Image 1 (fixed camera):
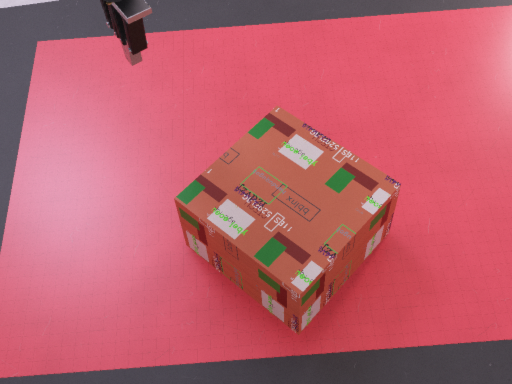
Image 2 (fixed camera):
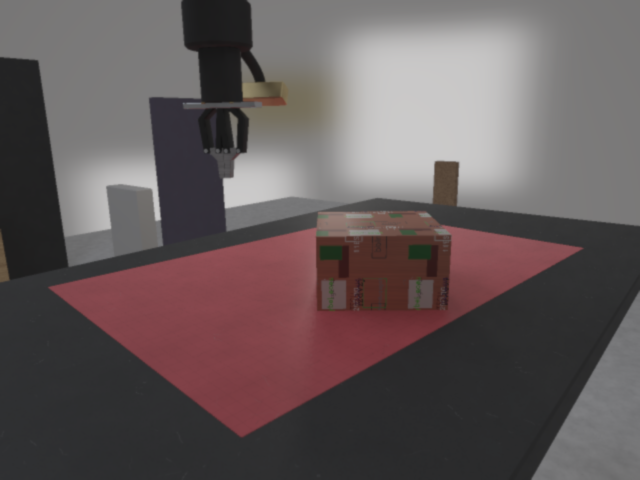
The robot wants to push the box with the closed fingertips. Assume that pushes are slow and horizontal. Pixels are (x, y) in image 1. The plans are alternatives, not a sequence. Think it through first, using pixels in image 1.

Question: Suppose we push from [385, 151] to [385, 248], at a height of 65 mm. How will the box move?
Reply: Center of mass: [287, 216]
Looking along the push, its line passes 88 mm left of the center of mass.
Pushing on the left turns it clockwise.
Answer: It slides, and turns clockwise by about 30° (seen from above).

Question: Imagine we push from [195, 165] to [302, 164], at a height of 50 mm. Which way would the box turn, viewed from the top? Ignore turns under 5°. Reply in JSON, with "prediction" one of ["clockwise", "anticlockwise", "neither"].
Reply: Center of mass: [287, 216]
Looking along the push, its line passes 55 mm left of the center of mass.
Pushing on the left turns it clockwise.
Answer: {"prediction": "clockwise"}
